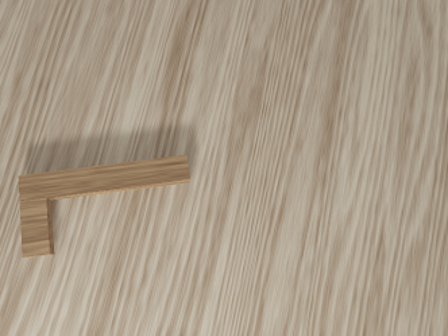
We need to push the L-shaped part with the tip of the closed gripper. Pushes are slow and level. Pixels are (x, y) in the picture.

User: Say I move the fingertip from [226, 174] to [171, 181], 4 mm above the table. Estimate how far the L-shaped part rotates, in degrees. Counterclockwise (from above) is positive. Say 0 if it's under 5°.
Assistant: 0
